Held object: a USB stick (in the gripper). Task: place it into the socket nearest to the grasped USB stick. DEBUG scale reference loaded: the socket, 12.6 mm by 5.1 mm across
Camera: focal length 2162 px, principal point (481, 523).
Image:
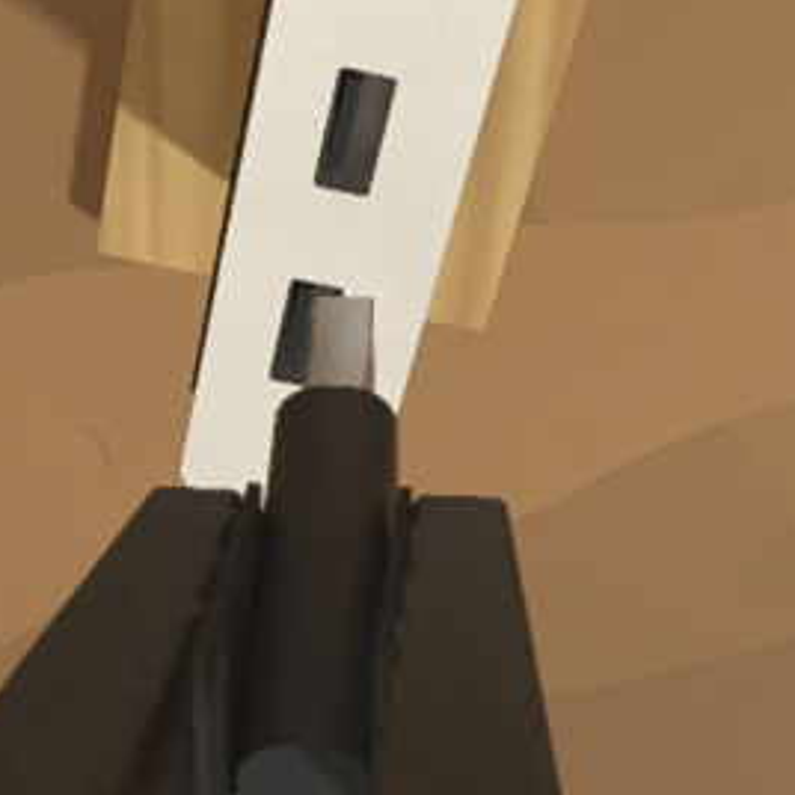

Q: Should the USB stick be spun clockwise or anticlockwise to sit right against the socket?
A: clockwise

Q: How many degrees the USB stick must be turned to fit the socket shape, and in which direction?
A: 13° clockwise

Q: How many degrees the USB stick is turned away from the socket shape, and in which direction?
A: 13° counterclockwise

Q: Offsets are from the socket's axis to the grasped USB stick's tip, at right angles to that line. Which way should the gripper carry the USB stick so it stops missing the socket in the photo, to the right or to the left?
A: It should carry it to the left.

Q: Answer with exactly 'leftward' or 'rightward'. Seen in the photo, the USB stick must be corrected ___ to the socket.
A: leftward

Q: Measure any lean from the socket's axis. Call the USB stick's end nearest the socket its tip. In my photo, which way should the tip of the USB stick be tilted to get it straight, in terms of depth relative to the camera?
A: Toward the camera

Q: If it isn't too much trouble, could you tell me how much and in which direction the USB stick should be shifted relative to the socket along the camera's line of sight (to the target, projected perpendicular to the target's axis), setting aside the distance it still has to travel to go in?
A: 3.0 mm toward the camera
